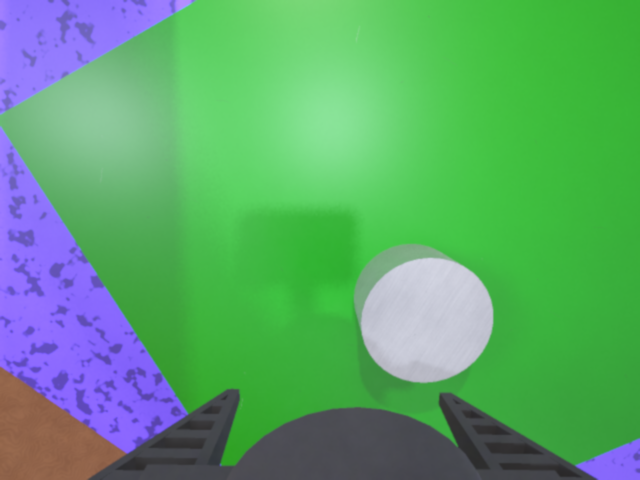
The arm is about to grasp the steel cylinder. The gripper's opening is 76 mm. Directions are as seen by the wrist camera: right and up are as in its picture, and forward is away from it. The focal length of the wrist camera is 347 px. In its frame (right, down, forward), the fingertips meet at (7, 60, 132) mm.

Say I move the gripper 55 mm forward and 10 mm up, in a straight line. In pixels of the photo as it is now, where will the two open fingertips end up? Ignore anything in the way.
(262, 330) and (403, 333)

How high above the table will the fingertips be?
22 mm

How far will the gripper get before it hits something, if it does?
About 42 mm
